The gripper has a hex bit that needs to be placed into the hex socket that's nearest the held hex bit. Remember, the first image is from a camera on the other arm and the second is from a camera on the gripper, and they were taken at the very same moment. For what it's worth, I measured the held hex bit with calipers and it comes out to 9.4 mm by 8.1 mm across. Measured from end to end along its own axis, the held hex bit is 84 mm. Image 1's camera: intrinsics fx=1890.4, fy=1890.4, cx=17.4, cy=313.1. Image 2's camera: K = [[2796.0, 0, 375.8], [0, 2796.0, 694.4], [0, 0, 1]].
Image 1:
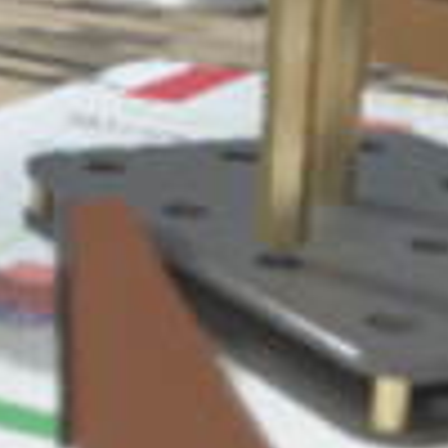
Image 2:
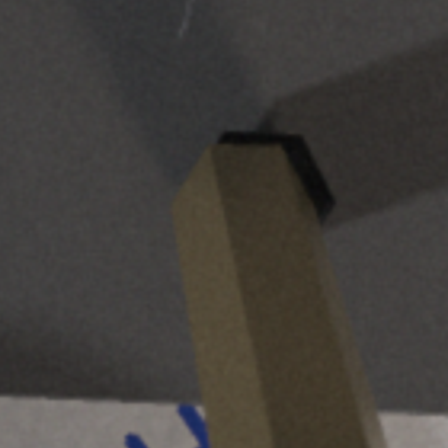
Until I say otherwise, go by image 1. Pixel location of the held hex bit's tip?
x=281, y=242
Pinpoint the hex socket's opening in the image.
x=281, y=262
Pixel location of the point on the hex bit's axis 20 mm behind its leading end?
x=287, y=135
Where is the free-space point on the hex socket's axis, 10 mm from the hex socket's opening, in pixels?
x=286, y=207
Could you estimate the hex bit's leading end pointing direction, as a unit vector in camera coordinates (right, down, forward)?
[0.00, 0.92, 0.40]
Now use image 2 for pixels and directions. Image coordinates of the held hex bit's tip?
x=242, y=203
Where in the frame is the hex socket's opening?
x=259, y=198
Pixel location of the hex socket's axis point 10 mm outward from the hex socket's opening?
x=263, y=235
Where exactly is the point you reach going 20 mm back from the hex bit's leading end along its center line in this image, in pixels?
x=266, y=306
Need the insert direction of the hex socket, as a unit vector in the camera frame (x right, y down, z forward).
[-0.06, -0.39, 0.92]
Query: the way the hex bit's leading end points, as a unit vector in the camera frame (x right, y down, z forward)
[-0.11, -0.46, 0.88]
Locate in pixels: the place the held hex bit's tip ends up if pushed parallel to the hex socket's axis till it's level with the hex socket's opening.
x=241, y=192
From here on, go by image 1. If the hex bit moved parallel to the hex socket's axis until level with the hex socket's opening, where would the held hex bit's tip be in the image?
x=279, y=259
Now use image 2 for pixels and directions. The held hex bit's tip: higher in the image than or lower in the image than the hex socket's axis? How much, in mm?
0.5 mm higher
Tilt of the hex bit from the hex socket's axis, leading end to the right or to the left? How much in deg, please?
3.1 degrees left
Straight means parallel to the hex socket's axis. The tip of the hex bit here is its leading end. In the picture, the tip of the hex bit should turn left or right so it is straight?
right
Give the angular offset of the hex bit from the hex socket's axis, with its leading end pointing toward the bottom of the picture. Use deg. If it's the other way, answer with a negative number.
-4.3
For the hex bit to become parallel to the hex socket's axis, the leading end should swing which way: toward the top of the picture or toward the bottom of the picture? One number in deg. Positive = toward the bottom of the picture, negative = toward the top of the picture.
+4.3
